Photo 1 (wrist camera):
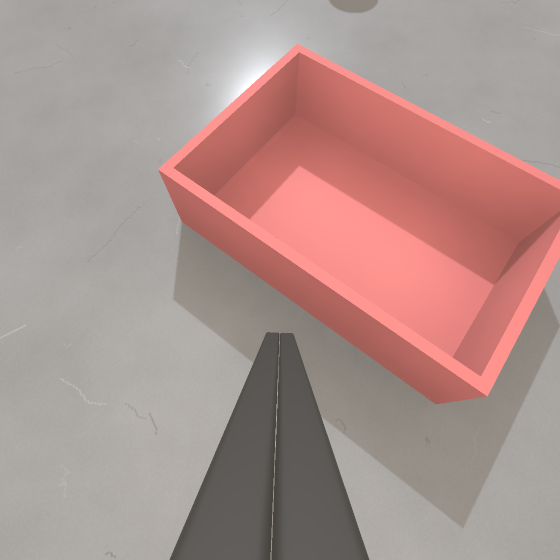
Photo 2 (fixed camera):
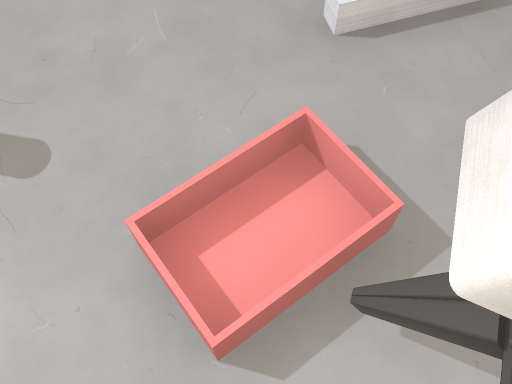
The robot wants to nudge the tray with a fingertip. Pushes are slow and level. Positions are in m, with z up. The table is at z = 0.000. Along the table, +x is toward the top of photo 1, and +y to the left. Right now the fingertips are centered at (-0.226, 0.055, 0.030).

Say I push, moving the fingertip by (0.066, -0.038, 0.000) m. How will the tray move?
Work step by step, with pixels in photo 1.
The push goes from (279, 347) to (375, 180).
In photo 1, it goes mostly up.
The center of mass is at (358, 217). Projected to the push's height, it's at (367, 193).
The push's line passes through the center of mass.
Pushing up, through the center of mass, slides it with almost no turn.
Answer: It slides along with almost no turn.

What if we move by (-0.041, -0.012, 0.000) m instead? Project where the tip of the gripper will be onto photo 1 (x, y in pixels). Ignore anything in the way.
(323, 493)

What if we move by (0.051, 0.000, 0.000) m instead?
(279, 211)

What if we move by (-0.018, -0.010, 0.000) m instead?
(313, 404)

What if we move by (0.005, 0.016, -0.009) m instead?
(234, 338)

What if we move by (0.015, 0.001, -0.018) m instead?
(275, 318)

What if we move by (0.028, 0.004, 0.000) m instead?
(267, 269)
